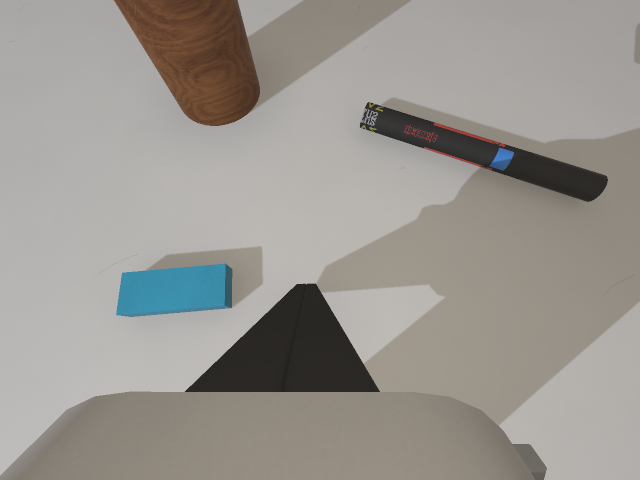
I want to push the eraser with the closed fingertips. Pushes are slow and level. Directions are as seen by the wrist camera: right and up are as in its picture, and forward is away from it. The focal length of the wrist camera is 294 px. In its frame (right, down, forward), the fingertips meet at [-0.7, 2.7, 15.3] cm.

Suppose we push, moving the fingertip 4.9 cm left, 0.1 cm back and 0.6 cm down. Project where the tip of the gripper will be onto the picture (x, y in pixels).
[212, 303]

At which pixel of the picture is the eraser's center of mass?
[177, 290]

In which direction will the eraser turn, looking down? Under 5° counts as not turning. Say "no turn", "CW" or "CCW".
CW

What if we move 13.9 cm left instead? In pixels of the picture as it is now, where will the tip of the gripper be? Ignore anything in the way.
[40, 291]

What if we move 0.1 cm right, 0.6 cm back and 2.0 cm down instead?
[308, 334]

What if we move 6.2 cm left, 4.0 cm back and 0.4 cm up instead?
[142, 298]
